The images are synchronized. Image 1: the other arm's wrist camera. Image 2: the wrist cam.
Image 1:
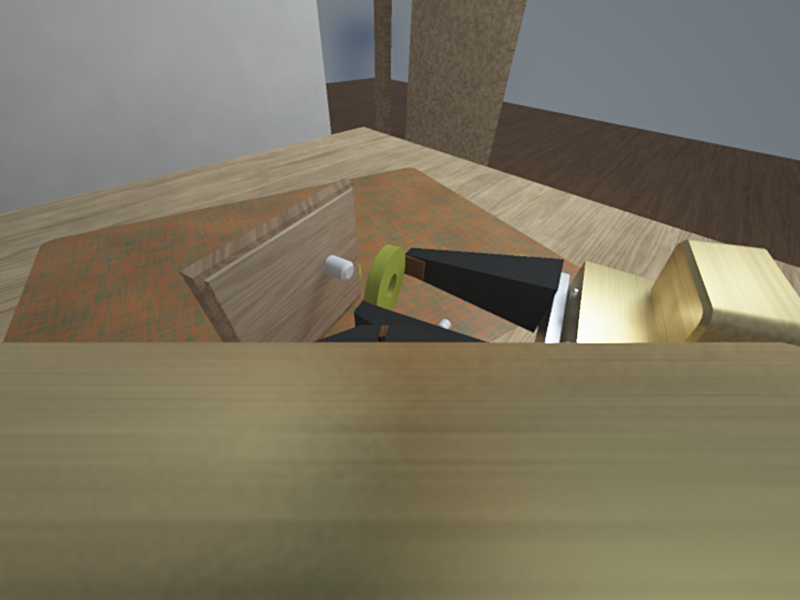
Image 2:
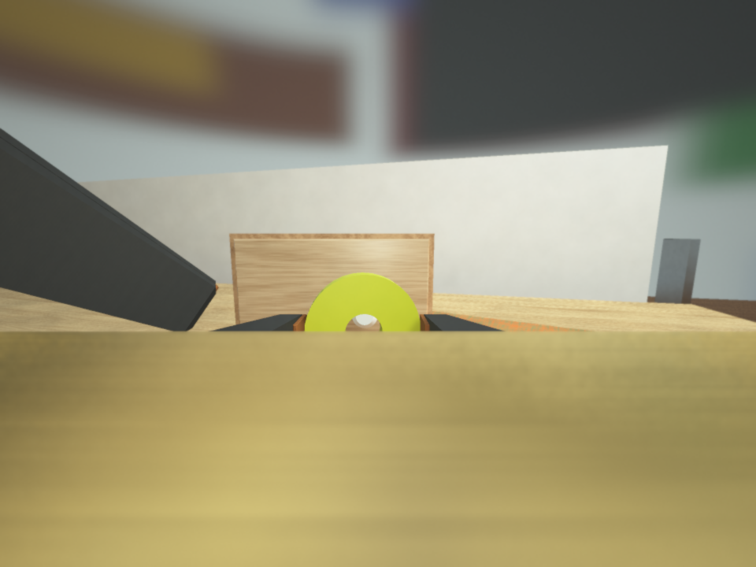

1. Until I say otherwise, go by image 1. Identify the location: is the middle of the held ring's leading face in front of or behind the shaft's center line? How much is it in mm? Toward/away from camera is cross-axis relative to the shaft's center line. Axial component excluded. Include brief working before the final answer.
Image 1: leading end at (379, 282), shaft at (349, 272)
Image 2: leading end at (362, 326), shaft at (364, 316)
Let g be the gap along the axis, d the offset away from image 1's camera, and s the offset downward in image 1
s ≈ -1.0 mm
In image 1 it looks 17.2 mm out along the axis: 0.88 g + 0.48 d = 17.2
In image 2 it looks -0.2 mm across the axis (right is positive): 0.81 d - 0.59 s = -0.2
Solving: g = 20.1 mm, d = -1.0 mm
=> 1.0 mm in front
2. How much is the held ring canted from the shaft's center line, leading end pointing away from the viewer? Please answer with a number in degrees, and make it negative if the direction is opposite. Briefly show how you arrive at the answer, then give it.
If it were straight, the held ring would be seen about 67° from end-on
It's seen about 72° from end-on
Its rear end leans 72 - 67 = 5° away from the viewer, so its leading end points toward the viewer
=> -5
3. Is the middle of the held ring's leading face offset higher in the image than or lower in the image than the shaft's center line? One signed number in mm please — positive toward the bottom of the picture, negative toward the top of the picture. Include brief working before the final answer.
Leading end at (379, 282), shaft at (349, 272)
Gap along the axis ≈ 20.1 mm
Pushed straight on, it lands at (349, 270)
Its miss has a component of 1.7 px toward the top of the picture
Scale that way ≈ 1.74 px/mm
Offset = 1.7 / 1.74 = 1.0 mm
=> -1.0
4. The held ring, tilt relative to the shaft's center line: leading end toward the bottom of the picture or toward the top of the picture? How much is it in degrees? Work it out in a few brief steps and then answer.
Leading end at (379, 282)
10 mm back along its center line: (396, 287)
If it were straight, that would be at (395, 288)
The difference has a component of 1.7 px toward the top of the picture
At about 1.84 px/mm, that's 1.7 / 1.84 = 0.9 mm
Its rear end leans asin(0.9 / 10) = 5° that way, so its leading end points toward the bottom of the picture
=> 5° down
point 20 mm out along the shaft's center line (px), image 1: (379, 284)
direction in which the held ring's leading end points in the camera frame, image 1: [-0.94, -0.27, 0.23]
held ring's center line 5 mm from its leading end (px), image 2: (363, 330)
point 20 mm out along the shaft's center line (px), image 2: (362, 330)
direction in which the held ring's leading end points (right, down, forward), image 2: [-0.13, -0.14, 0.98]
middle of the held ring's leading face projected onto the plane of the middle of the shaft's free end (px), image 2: (364, 313)
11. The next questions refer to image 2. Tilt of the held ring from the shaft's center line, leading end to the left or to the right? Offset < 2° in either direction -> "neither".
left
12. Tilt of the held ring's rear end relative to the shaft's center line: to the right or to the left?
right
